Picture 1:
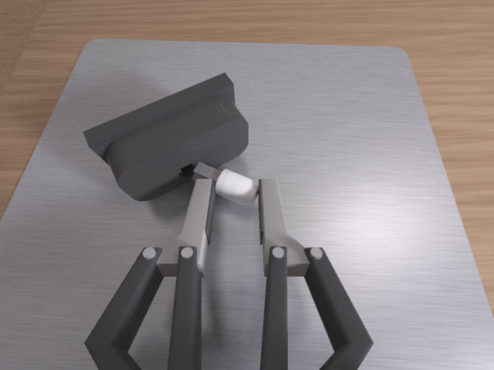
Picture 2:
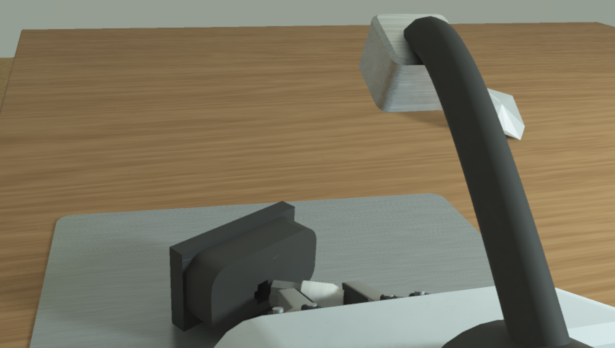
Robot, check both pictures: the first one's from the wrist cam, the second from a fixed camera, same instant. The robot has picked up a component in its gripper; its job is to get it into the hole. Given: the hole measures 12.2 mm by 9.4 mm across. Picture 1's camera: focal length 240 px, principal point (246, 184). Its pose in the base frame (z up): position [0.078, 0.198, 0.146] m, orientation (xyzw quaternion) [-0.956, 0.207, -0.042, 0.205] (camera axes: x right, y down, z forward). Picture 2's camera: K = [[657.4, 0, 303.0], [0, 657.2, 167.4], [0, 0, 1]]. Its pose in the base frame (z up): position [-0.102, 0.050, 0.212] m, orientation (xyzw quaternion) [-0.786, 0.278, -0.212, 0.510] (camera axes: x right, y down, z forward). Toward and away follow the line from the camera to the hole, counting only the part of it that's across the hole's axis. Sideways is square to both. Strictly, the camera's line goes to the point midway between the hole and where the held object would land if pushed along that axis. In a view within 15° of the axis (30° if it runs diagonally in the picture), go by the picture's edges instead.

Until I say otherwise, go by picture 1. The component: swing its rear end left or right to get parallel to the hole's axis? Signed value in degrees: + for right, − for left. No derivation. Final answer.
-34
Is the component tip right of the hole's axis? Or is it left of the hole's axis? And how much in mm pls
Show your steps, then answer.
Tip at (197, 171), hole at (188, 171)
Gap along the axis ≈ 1.9 mm
Pushed straight in, it lands at (196, 168)
Its miss has a component of 7.9 px right
Scale that way ≈ 1.77 px/mm
Offset = 7.9 / 1.77 = 4.5 mm
So: right, 4.5 mm
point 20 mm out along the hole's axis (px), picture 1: (204, 199)
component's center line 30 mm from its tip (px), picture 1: (245, 191)
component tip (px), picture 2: (271, 293)
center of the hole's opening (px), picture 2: (262, 292)
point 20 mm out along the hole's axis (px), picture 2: (291, 309)
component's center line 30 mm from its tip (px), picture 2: (330, 300)
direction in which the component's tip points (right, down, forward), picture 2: [-0.99, -0.09, 0.13]
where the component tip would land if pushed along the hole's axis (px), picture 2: (269, 291)
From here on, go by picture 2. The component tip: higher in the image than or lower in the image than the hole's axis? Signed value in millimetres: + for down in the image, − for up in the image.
-2.0
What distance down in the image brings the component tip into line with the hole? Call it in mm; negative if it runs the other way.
2.0
